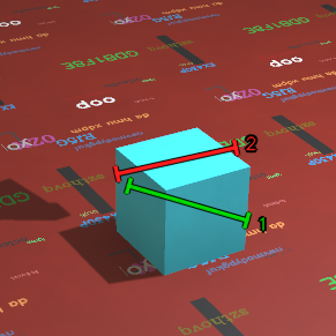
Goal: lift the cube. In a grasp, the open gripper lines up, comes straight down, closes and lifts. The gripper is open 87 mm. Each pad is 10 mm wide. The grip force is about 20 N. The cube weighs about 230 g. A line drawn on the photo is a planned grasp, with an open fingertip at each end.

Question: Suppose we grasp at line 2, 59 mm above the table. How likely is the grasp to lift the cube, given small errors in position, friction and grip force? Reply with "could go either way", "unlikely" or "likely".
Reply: likely
